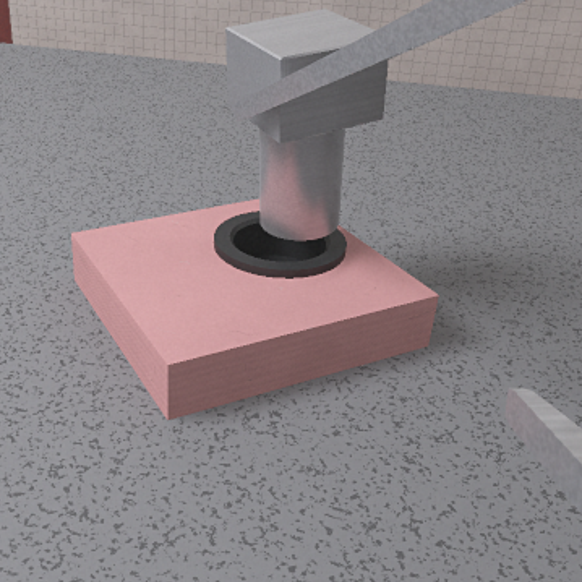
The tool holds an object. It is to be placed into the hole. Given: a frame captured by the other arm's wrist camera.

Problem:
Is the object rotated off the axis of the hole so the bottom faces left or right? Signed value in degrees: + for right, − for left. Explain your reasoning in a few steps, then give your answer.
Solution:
Bottom at [299, 220]
50 mm back along its center line: [304, 54]
If it were straight, that would be at [315, 49]
The difference has a component of 11.2 px left
At about 3.82 px/mm, that's 11.2 / 3.82 = 2.9 mm
Its back end leans asin(2.9 / 50) = 3° that way, so its bottom points right
Answer: 3

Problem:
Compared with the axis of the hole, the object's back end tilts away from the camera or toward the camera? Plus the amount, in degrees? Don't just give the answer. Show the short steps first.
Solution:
If it were straight, the object would be seen about 65° from end-on
It's seen about 60° from end-on
Its back end leans 65 - 60 = 5° toward the camera, so its bottom points away from the camera
Answer: Toward, 5°

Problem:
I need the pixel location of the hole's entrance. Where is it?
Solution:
[279, 238]

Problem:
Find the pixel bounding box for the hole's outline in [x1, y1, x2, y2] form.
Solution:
[233, 218, 326, 260]

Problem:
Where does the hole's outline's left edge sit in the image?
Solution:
[233, 234]

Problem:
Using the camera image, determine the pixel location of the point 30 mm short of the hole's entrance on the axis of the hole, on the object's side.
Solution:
[287, 142]

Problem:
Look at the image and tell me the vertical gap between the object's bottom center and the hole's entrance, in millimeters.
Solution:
5.4 mm

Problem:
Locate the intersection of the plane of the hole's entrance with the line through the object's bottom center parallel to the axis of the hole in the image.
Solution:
[297, 236]
